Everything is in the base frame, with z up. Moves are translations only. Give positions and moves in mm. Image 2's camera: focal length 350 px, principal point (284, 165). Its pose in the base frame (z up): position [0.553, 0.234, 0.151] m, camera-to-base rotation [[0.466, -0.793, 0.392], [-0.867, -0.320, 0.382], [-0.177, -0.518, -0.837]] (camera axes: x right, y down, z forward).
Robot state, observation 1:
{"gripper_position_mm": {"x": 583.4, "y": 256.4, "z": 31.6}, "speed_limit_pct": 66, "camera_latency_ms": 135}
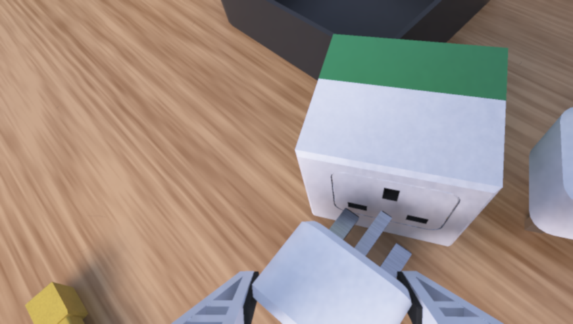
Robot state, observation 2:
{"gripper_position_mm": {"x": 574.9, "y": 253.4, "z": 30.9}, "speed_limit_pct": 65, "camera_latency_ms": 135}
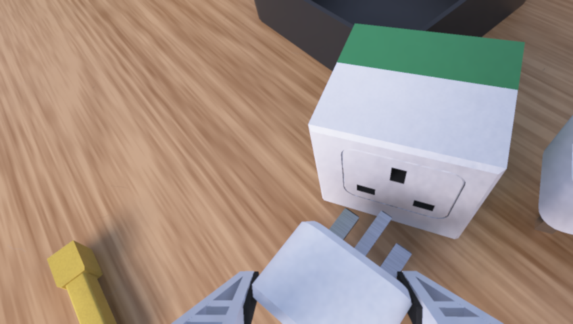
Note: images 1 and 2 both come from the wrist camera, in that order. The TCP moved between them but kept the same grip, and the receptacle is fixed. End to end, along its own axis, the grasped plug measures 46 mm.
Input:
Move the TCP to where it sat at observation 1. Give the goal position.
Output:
{"x": 583.4, "y": 256.4, "z": 31.6}
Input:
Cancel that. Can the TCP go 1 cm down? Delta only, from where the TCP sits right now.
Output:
{"x": 0.0, "y": 0.0, "z": -10.0}
